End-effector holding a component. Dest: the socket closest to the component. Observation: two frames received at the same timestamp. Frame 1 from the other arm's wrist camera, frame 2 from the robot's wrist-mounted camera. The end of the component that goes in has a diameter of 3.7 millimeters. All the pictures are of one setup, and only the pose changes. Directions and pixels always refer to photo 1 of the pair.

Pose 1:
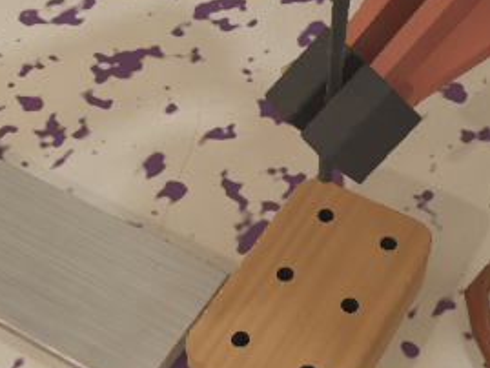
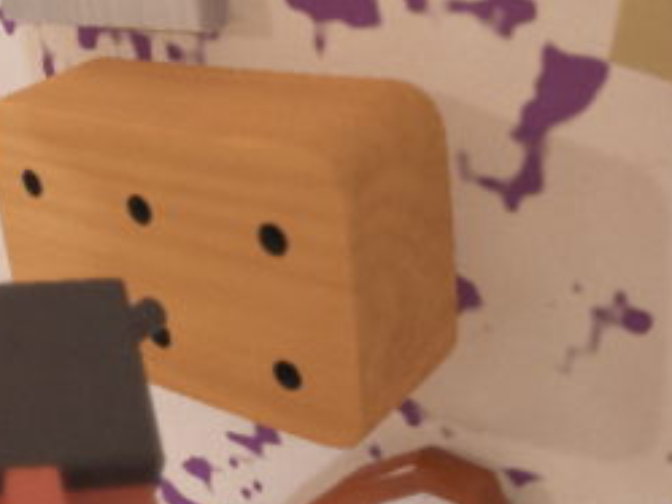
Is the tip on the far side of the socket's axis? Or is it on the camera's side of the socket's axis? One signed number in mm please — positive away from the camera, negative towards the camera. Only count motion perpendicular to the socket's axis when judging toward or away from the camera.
-1.4
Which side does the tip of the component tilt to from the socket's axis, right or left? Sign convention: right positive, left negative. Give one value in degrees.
-2
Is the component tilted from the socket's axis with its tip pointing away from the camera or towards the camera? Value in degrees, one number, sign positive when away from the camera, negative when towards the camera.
-1

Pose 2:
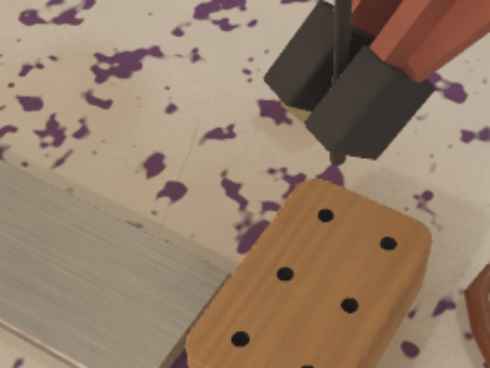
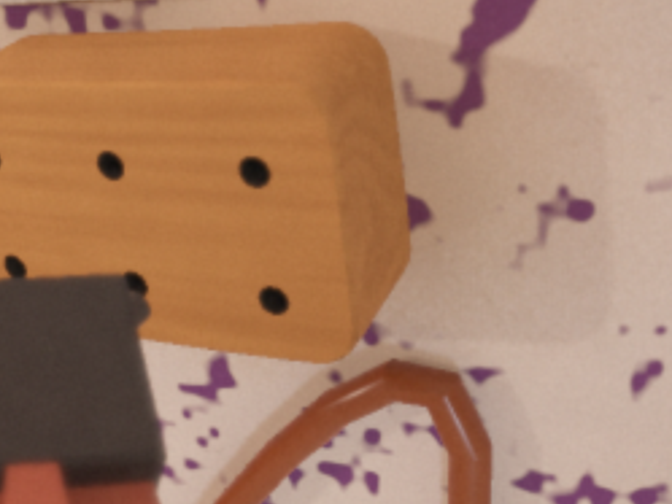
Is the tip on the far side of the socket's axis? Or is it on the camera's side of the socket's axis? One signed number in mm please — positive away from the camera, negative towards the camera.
-2.6
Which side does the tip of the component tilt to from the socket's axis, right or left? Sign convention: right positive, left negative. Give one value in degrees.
1
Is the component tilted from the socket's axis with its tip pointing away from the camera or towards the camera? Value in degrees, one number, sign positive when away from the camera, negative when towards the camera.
0

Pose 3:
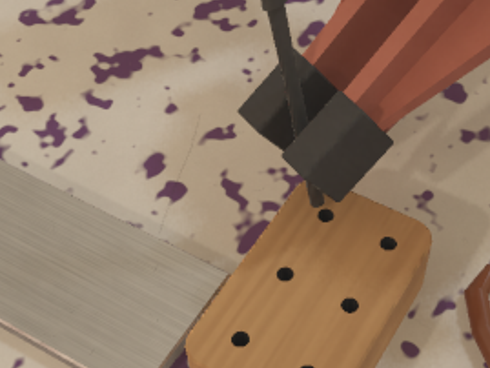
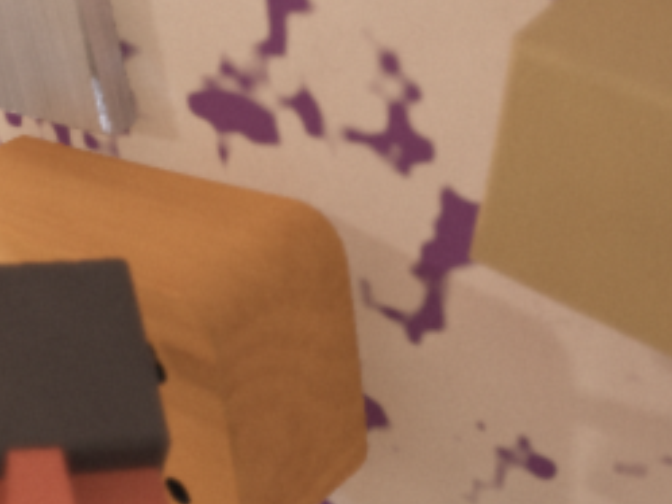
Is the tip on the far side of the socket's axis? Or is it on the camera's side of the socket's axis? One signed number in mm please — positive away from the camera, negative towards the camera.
2.5
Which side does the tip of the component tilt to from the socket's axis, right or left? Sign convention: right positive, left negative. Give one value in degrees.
11
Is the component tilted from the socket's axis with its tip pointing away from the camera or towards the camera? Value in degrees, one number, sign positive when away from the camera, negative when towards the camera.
-17

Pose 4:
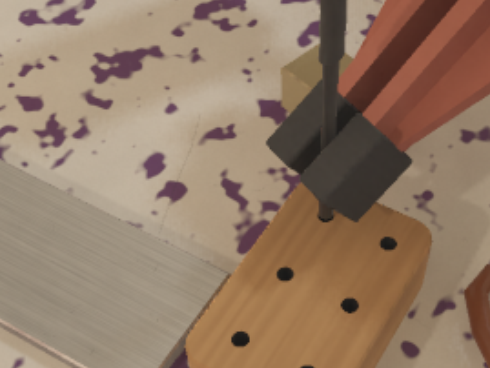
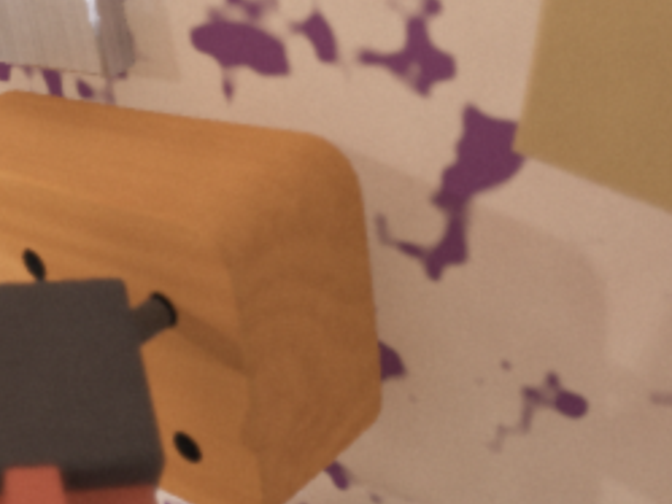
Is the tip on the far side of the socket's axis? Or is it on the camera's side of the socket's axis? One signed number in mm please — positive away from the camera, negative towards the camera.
0.0
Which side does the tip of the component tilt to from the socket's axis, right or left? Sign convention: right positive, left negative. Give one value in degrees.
0
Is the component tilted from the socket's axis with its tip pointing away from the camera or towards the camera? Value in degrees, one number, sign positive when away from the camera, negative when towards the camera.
0

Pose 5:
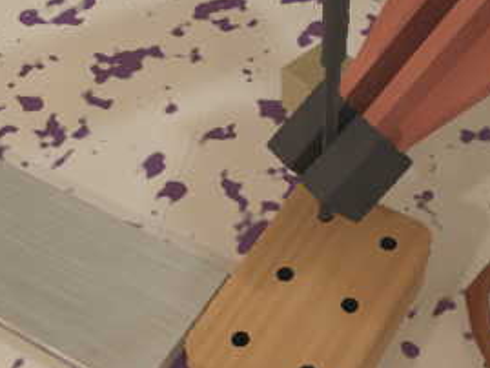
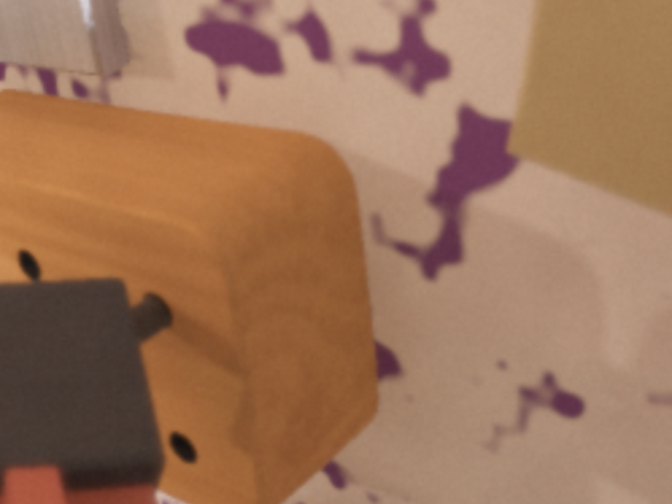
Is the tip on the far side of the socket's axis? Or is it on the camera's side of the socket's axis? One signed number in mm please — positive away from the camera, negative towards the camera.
0.1
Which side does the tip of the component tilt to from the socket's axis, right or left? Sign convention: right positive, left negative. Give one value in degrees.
0
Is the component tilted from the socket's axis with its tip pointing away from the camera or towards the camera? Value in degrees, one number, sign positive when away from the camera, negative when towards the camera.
0

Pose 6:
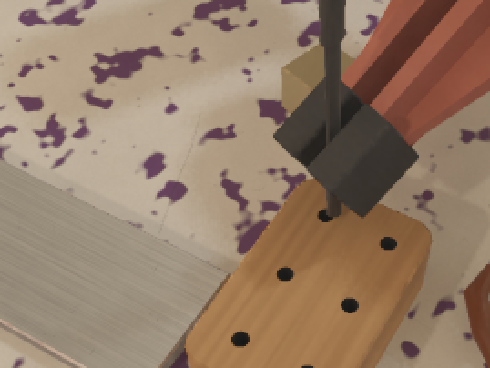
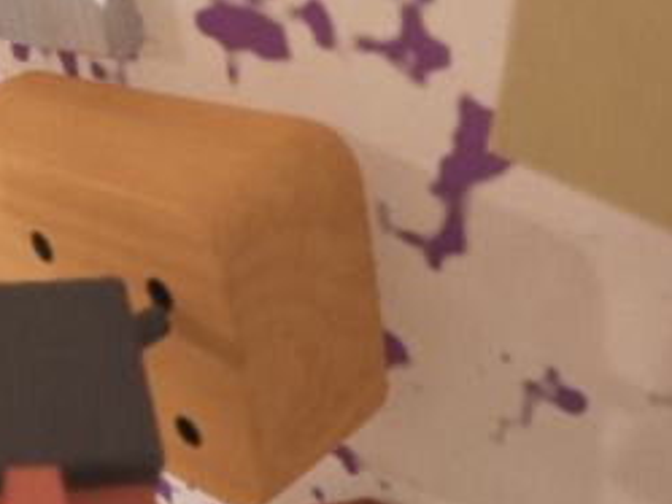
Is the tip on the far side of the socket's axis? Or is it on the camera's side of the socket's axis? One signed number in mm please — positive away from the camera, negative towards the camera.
0.0
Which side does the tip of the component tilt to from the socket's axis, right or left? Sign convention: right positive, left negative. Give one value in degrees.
2
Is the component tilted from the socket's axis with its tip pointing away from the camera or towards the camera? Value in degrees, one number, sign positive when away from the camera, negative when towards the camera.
-5
